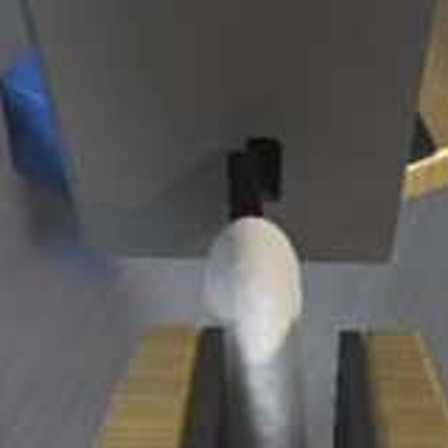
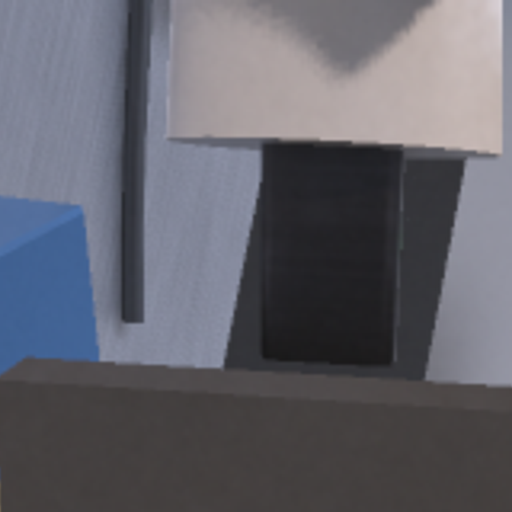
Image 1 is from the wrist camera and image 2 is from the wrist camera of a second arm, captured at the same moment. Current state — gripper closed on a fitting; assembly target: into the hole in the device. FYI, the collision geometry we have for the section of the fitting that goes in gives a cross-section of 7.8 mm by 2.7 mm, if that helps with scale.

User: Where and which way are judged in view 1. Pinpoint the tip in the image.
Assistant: x=243, y=181
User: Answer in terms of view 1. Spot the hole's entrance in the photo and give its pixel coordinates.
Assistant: x=263, y=172
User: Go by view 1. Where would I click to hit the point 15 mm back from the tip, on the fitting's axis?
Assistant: x=255, y=331
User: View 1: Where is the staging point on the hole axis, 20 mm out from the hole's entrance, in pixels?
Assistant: x=257, y=376
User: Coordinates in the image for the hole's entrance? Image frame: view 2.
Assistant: x=323, y=379
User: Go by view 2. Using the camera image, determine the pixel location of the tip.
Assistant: x=328, y=362
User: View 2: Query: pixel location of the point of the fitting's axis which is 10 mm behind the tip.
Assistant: x=332, y=169
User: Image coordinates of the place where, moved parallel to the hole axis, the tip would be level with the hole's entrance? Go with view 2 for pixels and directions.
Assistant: x=327, y=380
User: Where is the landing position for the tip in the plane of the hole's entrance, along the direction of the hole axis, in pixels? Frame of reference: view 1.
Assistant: x=243, y=171
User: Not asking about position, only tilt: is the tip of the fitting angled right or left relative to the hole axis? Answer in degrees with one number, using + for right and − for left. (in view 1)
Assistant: -6
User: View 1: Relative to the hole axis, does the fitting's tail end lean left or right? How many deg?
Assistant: right, 6°
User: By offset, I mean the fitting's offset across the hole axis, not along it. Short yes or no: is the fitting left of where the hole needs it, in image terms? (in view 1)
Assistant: Yes
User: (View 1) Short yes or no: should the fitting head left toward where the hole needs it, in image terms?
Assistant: No
